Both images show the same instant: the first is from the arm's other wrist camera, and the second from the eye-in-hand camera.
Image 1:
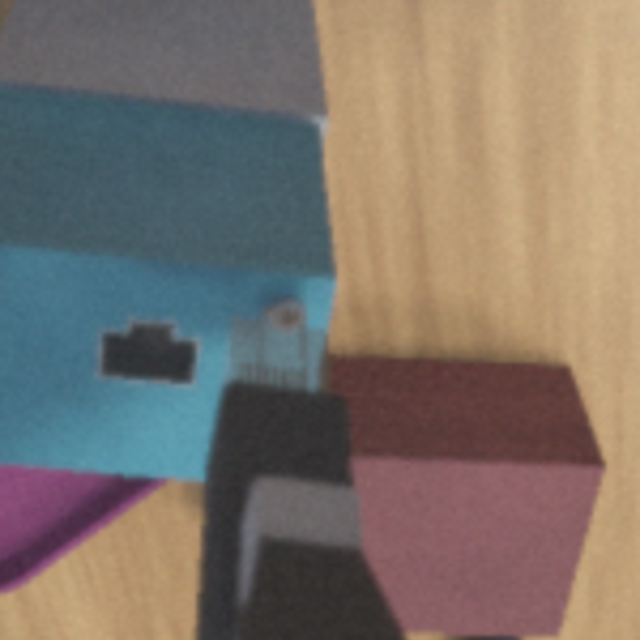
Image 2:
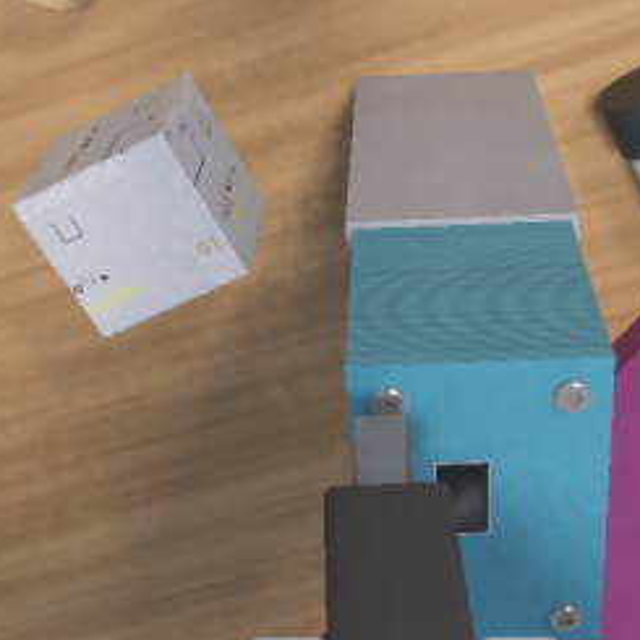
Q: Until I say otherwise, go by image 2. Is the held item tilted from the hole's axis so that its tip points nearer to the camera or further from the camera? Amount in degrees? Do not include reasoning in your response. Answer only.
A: nearer, 0.9 deg
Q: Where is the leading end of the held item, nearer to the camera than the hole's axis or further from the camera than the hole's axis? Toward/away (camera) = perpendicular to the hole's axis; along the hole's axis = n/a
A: nearer
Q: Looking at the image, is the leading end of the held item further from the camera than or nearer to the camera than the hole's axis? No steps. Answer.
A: nearer
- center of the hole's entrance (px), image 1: (148, 358)
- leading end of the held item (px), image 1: (275, 343)
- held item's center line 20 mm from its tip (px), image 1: (275, 465)
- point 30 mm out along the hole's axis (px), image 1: (130, 528)
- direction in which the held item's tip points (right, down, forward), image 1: [0.00, -0.56, 0.83]
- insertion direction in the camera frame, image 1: [-0.02, -0.51, 0.86]
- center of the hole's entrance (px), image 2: (462, 498)
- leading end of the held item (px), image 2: (380, 451)
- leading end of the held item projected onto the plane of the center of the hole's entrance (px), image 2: (380, 413)
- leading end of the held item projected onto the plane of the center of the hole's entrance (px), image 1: (273, 302)
